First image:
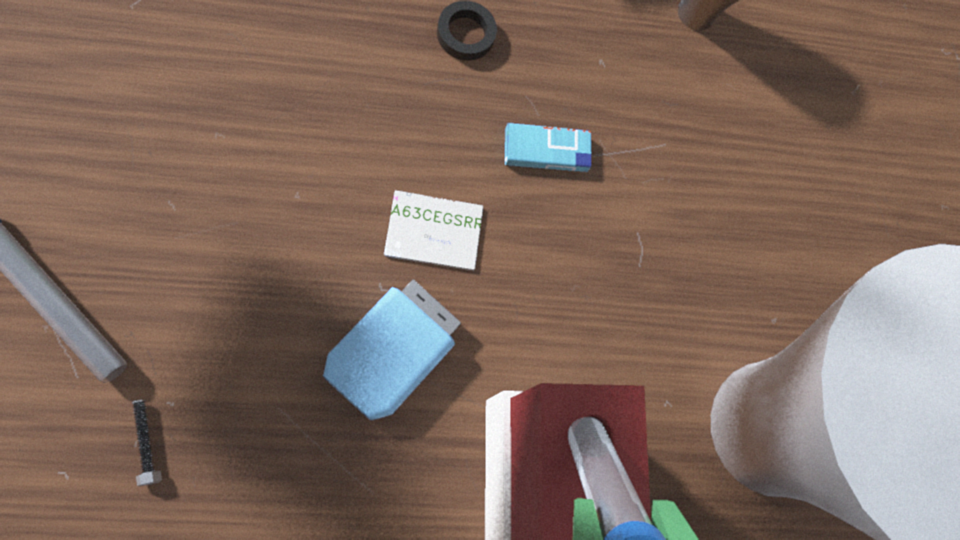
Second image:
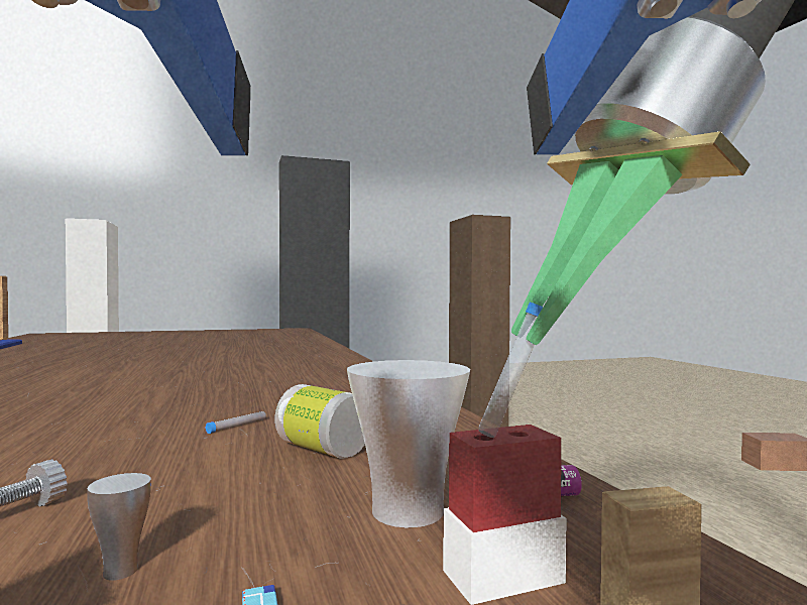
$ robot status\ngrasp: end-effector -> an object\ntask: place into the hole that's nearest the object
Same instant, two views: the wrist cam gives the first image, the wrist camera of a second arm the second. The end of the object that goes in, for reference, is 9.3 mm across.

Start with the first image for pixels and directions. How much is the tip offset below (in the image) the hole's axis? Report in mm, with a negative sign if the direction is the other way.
-0.7
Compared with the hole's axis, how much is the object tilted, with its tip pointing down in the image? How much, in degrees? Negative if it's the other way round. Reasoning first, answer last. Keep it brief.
Tip at (586, 434)
50 mm back along its center line: (620, 519)
If it were straight, that would be at (664, 422)
The difference has a component of 90.0 px down in the image
At about 5.75 px/mm, that's 90.0 / 5.75 = 15.7 mm
Its back end leans asin(15.7 / 50) = 18° that way, so its tip points up in the image
=> -18
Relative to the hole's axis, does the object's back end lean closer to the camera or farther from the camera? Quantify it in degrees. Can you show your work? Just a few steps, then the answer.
Tip at (586, 434)
50 mm back along its center line: (620, 519)
If it were straight, that would be at (664, 422)
The difference has a component of 53.9 px closer to the camera
At about 5.25 px/mm, that's 53.9 / 5.25 = 10.3 mm
Its back end leans asin(10.3 / 50) = 12° that way, so its tip points farther from the camera
=> 12° closer
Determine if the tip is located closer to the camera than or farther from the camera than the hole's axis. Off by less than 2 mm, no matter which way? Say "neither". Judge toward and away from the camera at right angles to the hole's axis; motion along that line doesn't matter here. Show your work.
The first image: tip at (586, 434), hole at (593, 436)
The second image: tip at (486, 433), hole at (484, 437)
Let g be the gap along the axis, d the offset away from the first image's camera, and s the offset downward in the first image
s ≈ -0.7 mm
In the first image it looks -1.7 mm out along the axis: 0.29 g + 0.96 d + 0.01 s = -1.7
In the second image it looks 1.8 mm out along the axis: 0.96 g + 0.22 d + 0.17 s = 1.8
Solving: g = 2.6 mm, d = -2.5 mm
=> Closer
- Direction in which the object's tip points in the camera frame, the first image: [0.01, -0.09, 1.00]
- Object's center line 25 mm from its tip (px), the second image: (505, 387)
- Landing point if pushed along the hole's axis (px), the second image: (486, 438)
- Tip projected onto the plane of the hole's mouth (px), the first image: (583, 435)
